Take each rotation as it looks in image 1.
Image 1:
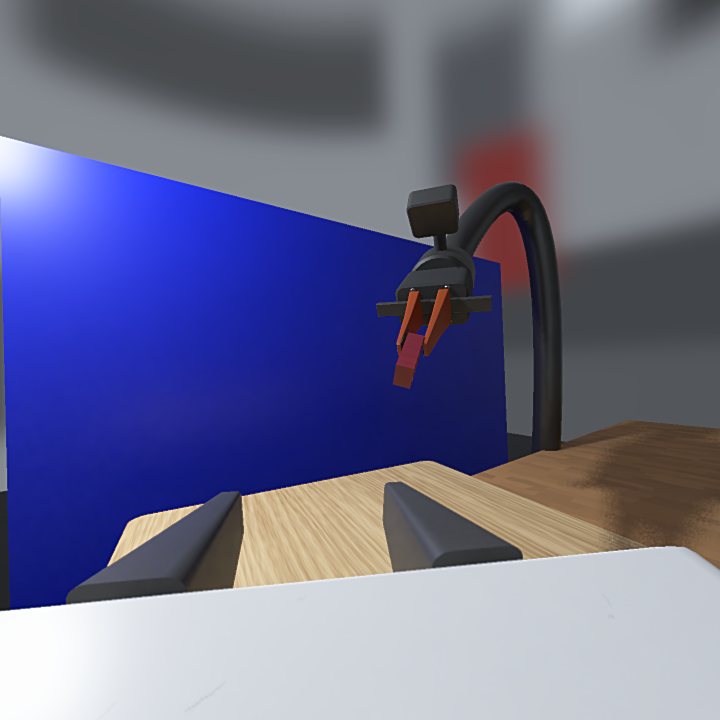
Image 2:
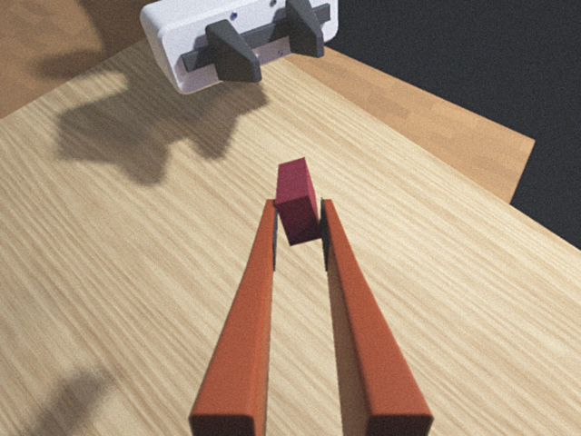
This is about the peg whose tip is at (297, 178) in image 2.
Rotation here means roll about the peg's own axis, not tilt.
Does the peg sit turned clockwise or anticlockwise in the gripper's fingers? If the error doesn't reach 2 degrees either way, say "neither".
clockwise
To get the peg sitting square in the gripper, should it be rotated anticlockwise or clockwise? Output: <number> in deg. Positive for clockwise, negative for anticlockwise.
-17
